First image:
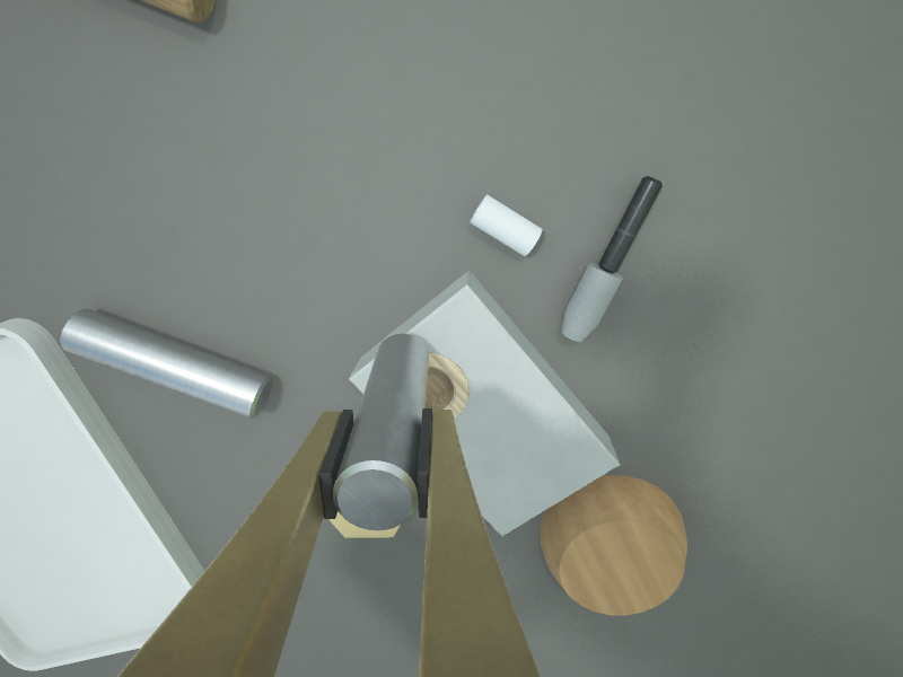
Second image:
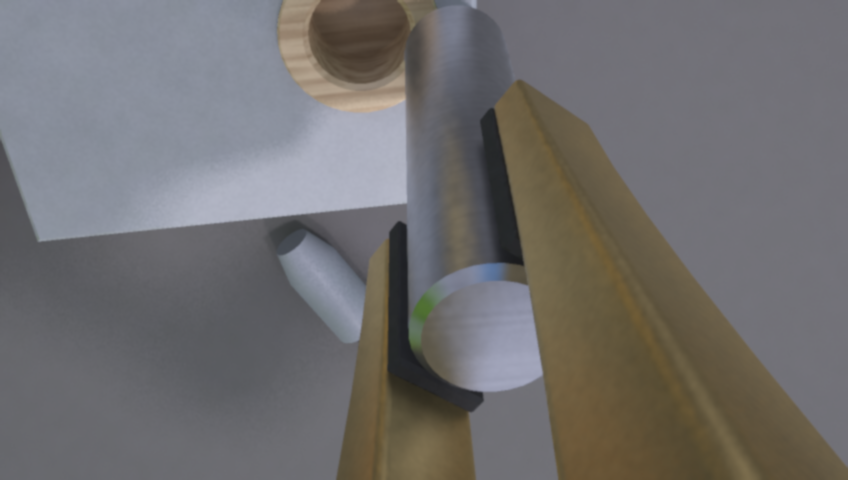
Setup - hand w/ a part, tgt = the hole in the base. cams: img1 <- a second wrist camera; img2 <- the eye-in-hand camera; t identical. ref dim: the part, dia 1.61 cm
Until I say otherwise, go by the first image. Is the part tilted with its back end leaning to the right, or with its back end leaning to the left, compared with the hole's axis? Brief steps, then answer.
Tip at (403, 356)
50 mm back along its center line: (385, 445)
If it were straight, that would be at (368, 445)
The difference has a component of 16.3 px to the right
At about 4.54 px/mm, that's 16.3 / 4.54 = 3.6 mm
Its back end leans asin(3.6 / 50) = 4° that way, so its tip points to the left
Answer: right

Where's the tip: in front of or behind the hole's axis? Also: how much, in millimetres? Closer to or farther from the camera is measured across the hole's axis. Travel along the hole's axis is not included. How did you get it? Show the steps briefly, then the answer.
The first image: tip at (403, 356), hole at (428, 391)
The second image: tip at (455, 52), hole at (359, 37)
Let g be the gap along the axis, d the offset away from the first image's camera, and s the offset to the right in the first image
s ≈ -10.8 mm
In the first image it looks -8.6 mm out along the axis: 0.46 g + 0.88 d + 0.06 s = -8.6
In the second image it looks 2.3 mm out along the axis: 0.31 g - 0.74 d + 0.6 s = 2.3
Solving: g = 3.0 mm, d = -10.6 mm
Answer: in front, 10.6 mm

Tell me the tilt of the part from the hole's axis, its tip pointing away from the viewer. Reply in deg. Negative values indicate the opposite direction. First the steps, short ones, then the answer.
If it were straight, the part would be seen about 25° from end-on
It's seen about 23° from end-on
Its back end leans 25 - 23 = 2° toward the viewer, so its tip points away from the viewer
Answer: 2

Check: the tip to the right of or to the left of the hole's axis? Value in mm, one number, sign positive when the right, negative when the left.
-10.8

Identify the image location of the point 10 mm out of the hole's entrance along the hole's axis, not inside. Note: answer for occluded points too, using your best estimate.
(424, 406)

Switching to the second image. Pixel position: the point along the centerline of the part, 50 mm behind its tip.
(478, 228)

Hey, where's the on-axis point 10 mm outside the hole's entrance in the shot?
(360, 58)

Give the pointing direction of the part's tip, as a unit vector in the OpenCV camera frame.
[-0.02, -0.57, 0.82]

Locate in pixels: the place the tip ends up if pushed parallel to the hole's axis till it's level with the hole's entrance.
(453, 45)

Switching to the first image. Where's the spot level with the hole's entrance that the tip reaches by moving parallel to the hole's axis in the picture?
(404, 353)

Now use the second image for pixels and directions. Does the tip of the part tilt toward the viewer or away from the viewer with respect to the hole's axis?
toward

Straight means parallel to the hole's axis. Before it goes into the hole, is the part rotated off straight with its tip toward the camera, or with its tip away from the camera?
It's rotated with its tip toward the camera.
